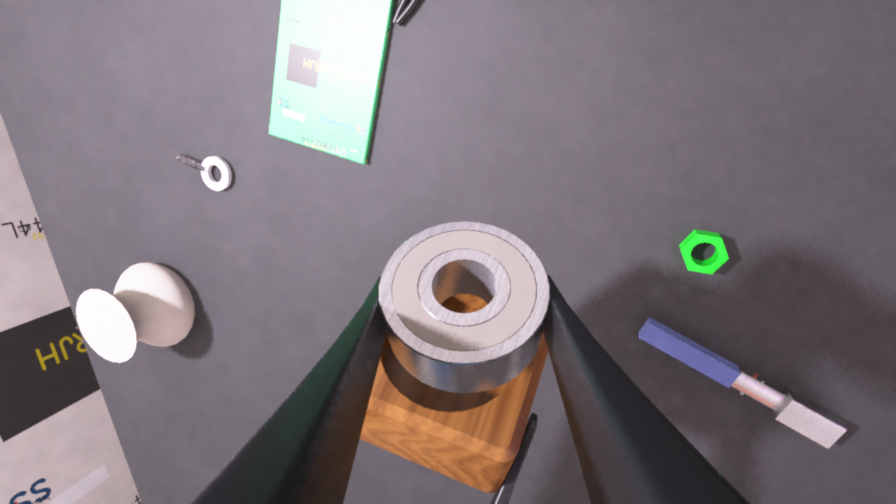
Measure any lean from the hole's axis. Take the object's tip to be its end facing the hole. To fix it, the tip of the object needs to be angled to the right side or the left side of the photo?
It needs to be angled to the left side.
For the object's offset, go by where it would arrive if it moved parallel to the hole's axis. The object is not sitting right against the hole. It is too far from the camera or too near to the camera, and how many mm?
Too near to the camera, by 1.8 mm.
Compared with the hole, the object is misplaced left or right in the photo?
Right
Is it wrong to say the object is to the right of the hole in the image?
No
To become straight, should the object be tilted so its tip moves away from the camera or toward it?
It should be tilted so its tip moves away from the camera.
